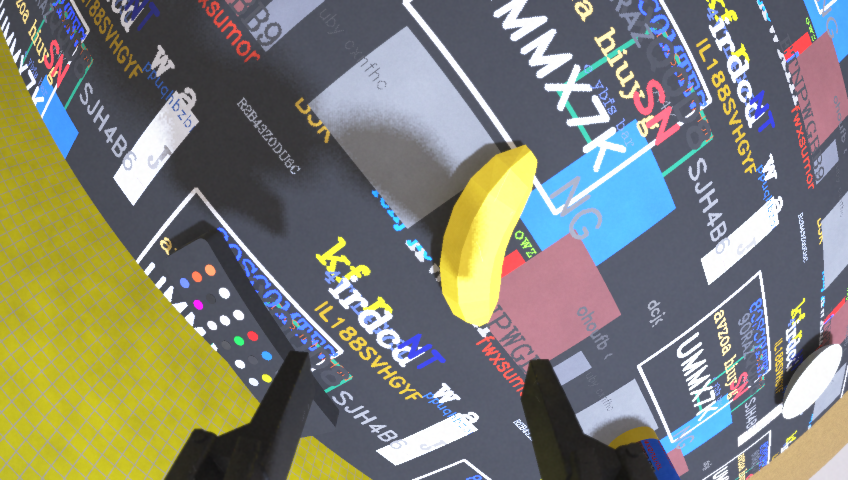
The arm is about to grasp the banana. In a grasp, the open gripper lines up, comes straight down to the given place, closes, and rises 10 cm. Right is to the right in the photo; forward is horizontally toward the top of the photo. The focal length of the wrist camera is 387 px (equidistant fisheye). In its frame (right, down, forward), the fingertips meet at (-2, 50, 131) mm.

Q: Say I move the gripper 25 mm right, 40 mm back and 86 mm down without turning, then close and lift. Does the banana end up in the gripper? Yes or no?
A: No

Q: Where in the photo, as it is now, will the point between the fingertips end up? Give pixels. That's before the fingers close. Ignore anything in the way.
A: (464, 334)

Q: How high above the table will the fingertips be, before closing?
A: 6 mm
